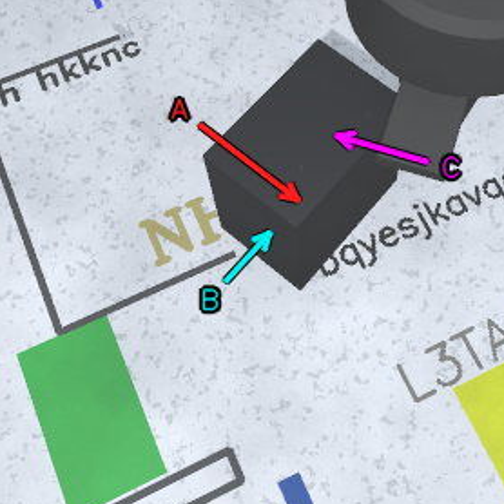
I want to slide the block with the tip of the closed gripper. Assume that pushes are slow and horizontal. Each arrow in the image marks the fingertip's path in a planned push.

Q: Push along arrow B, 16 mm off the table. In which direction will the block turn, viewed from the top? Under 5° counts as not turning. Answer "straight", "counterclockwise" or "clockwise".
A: straight
